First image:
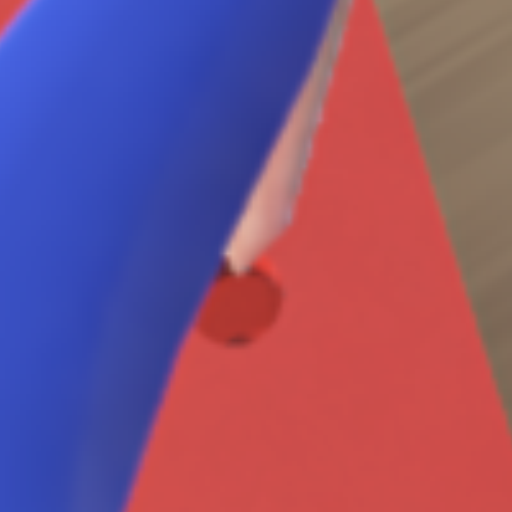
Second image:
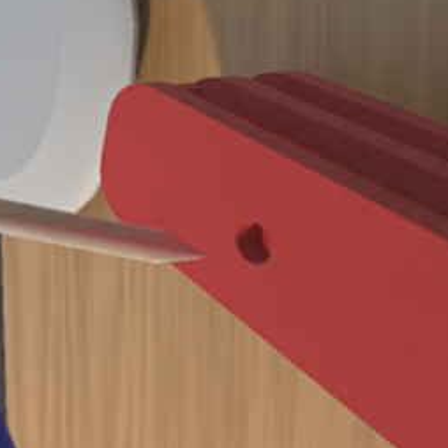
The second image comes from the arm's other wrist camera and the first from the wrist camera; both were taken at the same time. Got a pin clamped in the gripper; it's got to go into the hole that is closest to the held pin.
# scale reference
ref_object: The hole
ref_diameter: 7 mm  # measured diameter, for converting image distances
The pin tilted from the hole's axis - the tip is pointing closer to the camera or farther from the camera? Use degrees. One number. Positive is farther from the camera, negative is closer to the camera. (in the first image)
-4
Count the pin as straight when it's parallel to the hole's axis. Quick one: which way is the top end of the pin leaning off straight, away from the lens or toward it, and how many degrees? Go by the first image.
Away from the lens, 4°
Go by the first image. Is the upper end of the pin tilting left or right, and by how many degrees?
Right, 16 degrees
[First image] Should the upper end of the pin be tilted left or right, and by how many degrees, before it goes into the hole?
Left, 16 degrees
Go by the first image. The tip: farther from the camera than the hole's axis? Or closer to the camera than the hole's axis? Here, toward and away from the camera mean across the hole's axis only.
closer
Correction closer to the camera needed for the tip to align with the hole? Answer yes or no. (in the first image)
no
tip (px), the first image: (238, 268)
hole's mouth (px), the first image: (234, 295)
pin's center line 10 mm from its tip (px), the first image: (260, 183)
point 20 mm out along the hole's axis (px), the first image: (200, 171)
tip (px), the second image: (203, 255)
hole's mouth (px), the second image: (252, 242)
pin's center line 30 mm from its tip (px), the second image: (24, 220)
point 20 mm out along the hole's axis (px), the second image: (135, 255)
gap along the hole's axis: 11 mm
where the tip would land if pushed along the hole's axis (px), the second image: (268, 247)
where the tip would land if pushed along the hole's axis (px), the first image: (255, 331)
